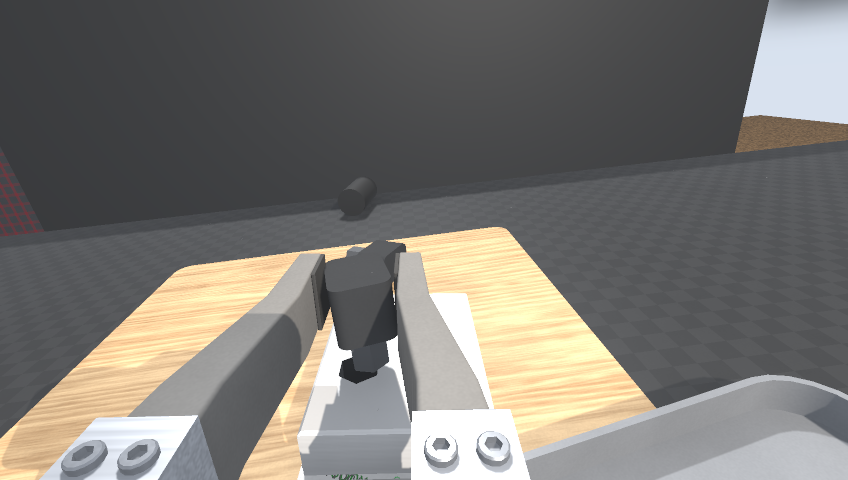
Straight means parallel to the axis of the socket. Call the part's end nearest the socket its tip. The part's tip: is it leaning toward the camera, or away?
toward
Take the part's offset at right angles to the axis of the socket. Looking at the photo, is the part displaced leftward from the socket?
No
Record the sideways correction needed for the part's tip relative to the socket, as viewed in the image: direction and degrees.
Left, 4.5°
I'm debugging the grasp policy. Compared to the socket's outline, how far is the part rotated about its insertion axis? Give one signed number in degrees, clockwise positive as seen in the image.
-15.2°
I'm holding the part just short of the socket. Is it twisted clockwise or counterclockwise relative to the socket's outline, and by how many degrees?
Counterclockwise, 15.2 degrees.
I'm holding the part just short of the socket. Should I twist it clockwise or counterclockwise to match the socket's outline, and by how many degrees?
Clockwise, 15.2 degrees.
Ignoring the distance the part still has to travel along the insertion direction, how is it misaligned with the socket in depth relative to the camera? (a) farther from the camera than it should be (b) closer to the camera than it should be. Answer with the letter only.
b
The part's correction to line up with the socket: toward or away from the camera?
Away
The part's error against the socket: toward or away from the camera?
Toward
